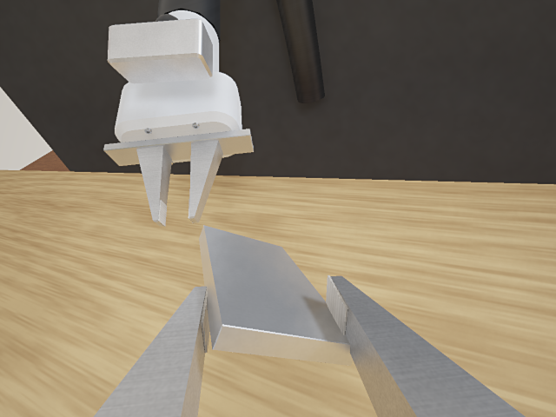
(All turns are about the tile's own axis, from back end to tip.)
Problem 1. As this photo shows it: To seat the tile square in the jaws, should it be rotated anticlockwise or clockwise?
Anticlockwise
